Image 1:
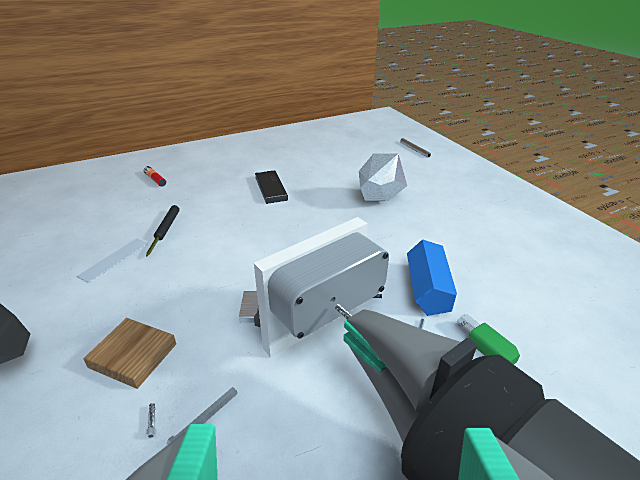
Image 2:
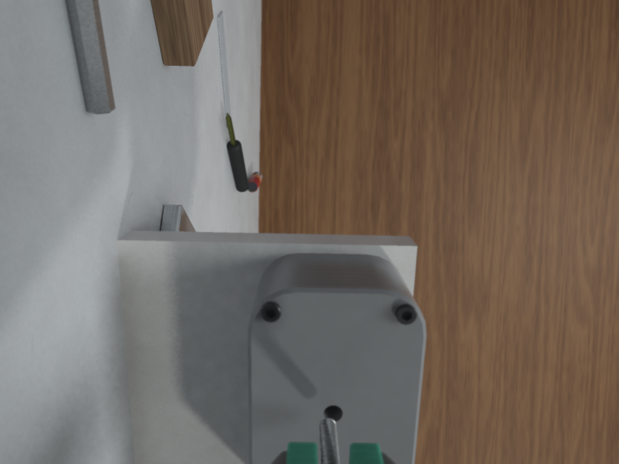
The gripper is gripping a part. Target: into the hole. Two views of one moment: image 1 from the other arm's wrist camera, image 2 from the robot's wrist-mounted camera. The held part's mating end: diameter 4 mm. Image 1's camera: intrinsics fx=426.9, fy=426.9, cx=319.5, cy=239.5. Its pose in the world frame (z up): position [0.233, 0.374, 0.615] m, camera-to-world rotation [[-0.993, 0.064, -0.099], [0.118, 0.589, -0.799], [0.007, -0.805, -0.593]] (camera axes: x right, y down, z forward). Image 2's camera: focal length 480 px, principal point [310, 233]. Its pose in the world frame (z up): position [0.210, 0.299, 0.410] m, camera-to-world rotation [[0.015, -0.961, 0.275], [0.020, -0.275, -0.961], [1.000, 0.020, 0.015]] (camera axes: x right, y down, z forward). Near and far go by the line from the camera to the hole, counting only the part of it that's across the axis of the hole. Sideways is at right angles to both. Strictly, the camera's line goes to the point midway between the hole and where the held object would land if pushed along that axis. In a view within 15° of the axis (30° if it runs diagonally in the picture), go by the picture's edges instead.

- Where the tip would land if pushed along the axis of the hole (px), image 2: [326, 412]
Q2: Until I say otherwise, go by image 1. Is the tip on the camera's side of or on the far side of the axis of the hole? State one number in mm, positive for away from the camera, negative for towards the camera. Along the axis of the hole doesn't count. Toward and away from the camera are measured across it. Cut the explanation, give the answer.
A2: 1.1
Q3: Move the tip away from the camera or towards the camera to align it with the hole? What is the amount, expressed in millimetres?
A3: Towards, 1.1 mm
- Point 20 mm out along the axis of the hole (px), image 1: [353, 318]
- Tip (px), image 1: [336, 306]
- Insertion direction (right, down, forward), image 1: [-0.61, -0.47, 0.64]
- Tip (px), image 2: [327, 424]
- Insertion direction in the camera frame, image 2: [-0.01, -0.26, 0.97]
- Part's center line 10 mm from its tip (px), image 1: [347, 315]
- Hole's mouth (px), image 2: [333, 413]
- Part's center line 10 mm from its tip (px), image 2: [329, 455]
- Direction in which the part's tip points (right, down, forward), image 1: [-0.61, -0.47, 0.64]
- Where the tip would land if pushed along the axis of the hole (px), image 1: [332, 302]
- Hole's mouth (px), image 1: [332, 300]
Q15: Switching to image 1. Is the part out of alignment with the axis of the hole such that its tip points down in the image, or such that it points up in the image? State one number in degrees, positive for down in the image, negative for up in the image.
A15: 0
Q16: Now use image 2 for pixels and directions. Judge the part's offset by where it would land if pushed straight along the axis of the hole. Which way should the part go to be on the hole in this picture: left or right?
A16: right
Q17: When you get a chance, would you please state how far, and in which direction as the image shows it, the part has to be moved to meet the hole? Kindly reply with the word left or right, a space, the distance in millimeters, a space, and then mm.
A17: right 1.5 mm
